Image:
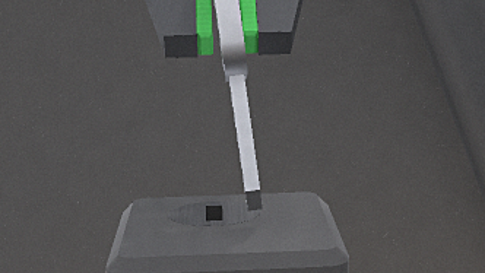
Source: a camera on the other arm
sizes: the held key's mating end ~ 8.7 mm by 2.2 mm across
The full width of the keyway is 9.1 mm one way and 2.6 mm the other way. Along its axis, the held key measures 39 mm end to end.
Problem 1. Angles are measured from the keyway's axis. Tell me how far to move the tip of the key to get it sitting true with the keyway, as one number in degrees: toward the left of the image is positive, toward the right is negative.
6°
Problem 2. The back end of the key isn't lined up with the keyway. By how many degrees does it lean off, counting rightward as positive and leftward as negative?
-6°
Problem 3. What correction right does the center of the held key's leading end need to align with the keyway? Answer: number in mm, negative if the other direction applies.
-6.3
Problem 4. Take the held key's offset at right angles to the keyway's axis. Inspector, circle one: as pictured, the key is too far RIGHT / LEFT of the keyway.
Right
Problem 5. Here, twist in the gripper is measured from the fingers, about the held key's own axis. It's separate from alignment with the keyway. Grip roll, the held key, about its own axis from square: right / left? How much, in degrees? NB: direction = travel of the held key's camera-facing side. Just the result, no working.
left, 1°
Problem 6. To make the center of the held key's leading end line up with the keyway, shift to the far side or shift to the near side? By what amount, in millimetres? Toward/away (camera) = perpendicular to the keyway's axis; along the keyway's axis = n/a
far side, 8.4 mm
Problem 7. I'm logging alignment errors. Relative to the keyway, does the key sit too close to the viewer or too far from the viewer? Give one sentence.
It sits too close to the viewer.
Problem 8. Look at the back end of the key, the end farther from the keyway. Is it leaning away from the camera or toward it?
Away
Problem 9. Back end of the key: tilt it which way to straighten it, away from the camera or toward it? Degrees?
Toward the camera, 12°
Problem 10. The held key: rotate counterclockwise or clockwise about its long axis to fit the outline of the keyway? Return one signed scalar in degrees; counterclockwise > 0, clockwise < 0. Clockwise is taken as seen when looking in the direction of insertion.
0
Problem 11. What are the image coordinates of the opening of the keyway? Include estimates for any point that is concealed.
(214, 213)
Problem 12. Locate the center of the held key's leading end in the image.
(254, 209)
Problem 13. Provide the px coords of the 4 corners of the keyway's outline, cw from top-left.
(206, 206), (222, 205), (222, 220), (205, 221)
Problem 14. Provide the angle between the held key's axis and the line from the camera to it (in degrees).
87°
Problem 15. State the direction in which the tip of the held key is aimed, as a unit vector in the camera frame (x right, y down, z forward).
[0.14, 0.96, 0.22]
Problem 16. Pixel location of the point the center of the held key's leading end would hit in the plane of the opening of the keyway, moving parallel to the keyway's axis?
(255, 226)
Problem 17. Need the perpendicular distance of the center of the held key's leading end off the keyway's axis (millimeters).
10.5 mm
